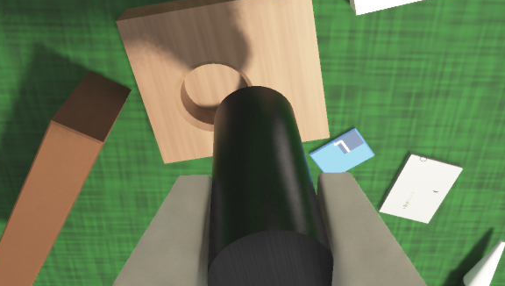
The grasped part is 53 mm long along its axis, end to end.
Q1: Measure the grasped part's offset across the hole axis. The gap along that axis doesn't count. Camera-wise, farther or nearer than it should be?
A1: Nearer

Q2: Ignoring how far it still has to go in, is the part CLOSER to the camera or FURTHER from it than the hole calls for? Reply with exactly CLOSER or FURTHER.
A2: CLOSER

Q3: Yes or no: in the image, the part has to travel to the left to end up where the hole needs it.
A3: Yes

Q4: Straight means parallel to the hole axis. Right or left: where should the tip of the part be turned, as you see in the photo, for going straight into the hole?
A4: right

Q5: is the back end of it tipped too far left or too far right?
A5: right

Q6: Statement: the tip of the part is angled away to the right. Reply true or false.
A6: false
